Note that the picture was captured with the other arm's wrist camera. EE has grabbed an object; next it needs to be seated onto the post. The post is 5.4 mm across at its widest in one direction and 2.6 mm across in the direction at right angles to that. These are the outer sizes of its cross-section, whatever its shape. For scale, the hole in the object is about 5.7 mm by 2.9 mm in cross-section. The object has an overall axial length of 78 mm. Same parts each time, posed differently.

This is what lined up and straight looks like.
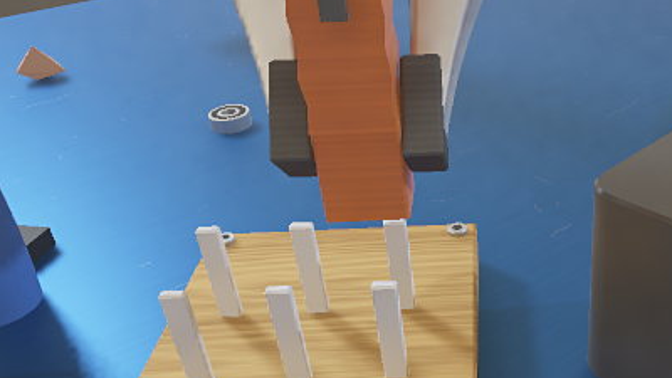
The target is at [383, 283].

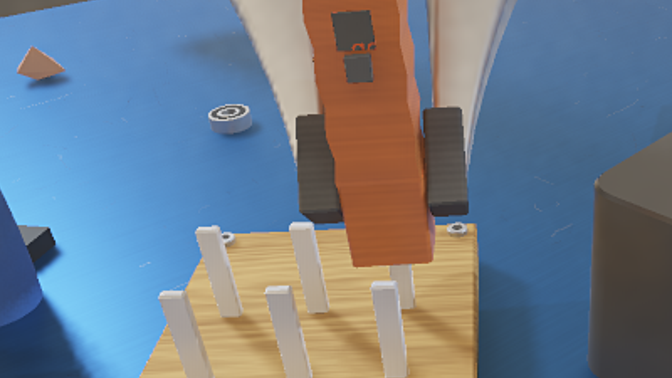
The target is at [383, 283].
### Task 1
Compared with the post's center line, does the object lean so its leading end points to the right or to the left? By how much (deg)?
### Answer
1 deg right

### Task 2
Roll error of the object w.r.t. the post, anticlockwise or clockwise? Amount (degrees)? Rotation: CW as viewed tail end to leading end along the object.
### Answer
0 deg

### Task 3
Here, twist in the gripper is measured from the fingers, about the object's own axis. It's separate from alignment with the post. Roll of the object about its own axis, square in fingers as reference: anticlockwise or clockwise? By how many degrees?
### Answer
2 deg clockwise

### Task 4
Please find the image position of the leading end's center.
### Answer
[395, 248]

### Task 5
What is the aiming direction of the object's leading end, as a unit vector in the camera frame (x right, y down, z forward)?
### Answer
[0.05, 0.84, 0.55]

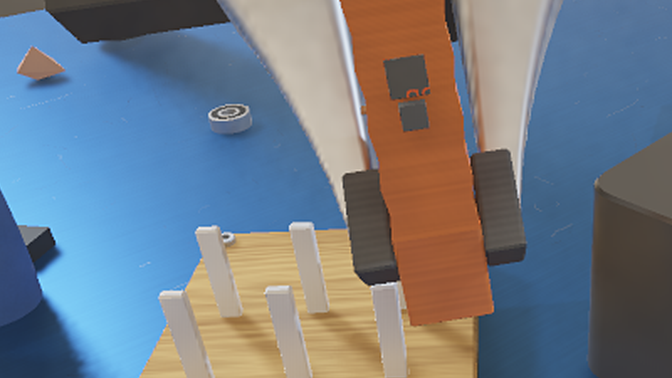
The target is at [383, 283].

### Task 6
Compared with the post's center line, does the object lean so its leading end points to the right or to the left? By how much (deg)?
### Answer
4 deg right

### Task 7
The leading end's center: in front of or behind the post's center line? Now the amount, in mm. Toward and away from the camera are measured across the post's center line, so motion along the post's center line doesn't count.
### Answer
14.1 mm in front

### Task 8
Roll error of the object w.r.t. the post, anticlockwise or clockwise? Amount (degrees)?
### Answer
5 deg anticlockwise

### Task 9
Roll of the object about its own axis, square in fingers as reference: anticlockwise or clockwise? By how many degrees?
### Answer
0 deg

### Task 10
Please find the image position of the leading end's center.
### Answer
[450, 303]

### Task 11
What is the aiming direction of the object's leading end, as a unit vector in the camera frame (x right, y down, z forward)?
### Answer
[0.12, 0.87, 0.48]

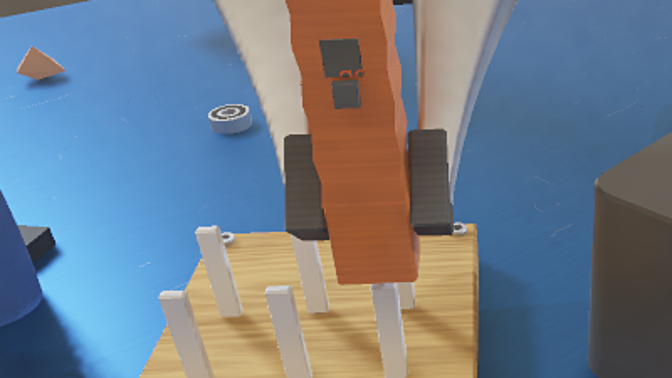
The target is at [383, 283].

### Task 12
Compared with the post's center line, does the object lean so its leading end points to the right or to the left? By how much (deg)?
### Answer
0 deg

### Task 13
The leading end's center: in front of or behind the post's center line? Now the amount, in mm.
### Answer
0.1 mm in front

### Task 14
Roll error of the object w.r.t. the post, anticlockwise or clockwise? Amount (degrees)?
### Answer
0 deg

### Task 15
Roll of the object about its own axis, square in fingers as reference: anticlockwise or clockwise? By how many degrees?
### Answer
0 deg

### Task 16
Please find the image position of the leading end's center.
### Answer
[380, 265]

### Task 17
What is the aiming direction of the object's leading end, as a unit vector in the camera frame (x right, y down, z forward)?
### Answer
[0.03, 0.82, 0.57]

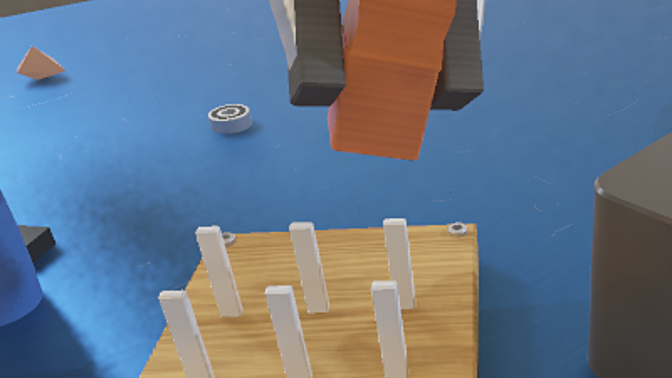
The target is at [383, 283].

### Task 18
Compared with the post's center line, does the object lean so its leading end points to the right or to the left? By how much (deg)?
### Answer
17 deg left

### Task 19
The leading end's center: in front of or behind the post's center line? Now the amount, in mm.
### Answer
1.2 mm behind

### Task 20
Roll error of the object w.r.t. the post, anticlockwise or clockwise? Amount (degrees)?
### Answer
12 deg anticlockwise

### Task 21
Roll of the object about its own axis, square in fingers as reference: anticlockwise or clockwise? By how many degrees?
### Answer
7 deg clockwise

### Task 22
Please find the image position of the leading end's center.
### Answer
[371, 139]

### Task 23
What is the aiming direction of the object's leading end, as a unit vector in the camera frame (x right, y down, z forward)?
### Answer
[-0.27, 0.80, 0.54]

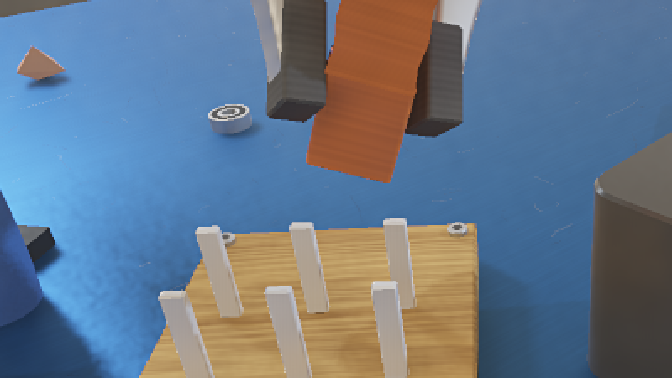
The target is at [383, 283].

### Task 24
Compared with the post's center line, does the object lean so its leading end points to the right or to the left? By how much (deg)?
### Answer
20 deg left

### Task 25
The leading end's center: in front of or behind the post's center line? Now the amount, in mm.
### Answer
3.4 mm behind

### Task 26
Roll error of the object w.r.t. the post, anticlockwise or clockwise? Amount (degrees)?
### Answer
3 deg anticlockwise

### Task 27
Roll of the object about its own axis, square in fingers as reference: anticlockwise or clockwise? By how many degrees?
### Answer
18 deg clockwise

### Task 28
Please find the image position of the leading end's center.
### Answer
[351, 158]

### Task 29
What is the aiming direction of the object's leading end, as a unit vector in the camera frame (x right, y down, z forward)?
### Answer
[-0.32, 0.80, 0.51]

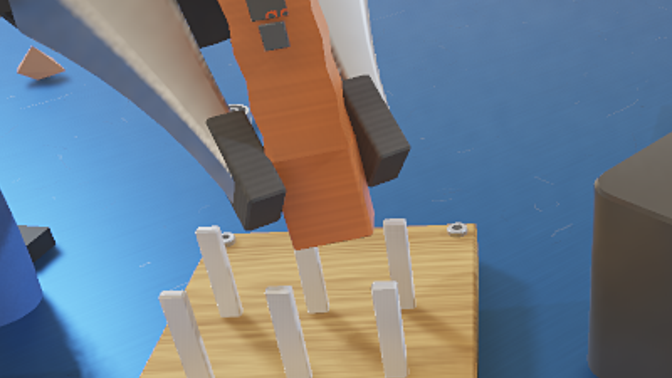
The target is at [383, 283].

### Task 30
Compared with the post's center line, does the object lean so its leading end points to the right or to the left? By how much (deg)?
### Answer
5 deg right

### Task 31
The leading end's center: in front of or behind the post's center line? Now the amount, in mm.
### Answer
5.5 mm behind

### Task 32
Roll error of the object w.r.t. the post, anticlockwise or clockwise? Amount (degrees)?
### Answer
7 deg anticlockwise

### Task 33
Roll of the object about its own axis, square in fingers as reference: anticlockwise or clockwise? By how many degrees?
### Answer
28 deg clockwise

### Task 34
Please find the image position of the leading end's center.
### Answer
[335, 231]

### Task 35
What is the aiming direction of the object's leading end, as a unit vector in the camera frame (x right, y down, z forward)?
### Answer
[0.15, 0.89, 0.42]

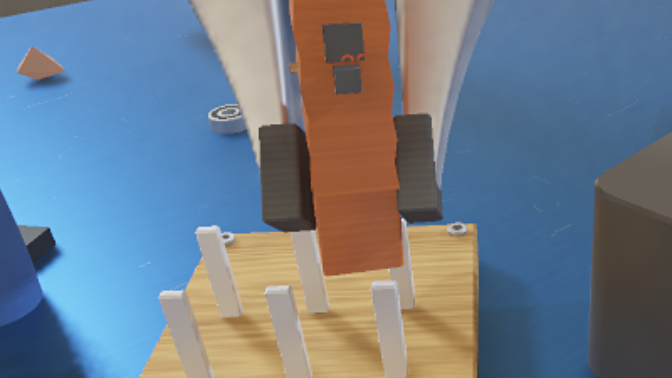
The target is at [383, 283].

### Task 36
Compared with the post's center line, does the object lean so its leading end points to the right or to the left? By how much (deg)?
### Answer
3 deg left

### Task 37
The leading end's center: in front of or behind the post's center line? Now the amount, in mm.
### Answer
1.6 mm behind

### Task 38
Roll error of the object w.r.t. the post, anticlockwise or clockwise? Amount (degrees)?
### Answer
14 deg anticlockwise

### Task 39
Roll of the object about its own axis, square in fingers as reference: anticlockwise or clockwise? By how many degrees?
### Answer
14 deg anticlockwise

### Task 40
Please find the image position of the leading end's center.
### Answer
[360, 254]

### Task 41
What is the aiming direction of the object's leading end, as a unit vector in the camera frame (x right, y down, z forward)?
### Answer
[-0.03, 0.83, 0.56]
